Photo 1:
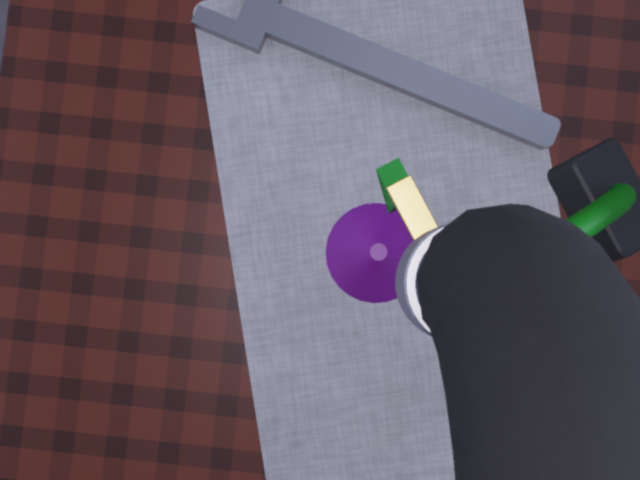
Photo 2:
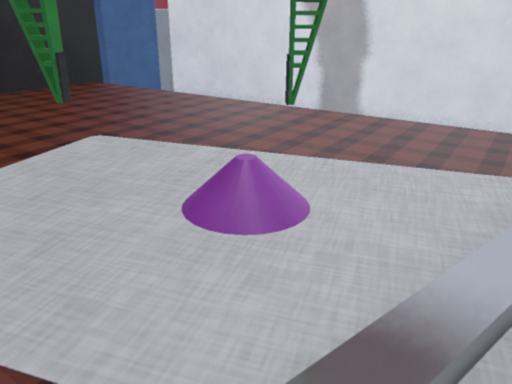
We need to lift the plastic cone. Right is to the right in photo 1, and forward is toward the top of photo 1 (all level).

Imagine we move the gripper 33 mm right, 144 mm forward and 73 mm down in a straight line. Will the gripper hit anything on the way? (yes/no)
yes
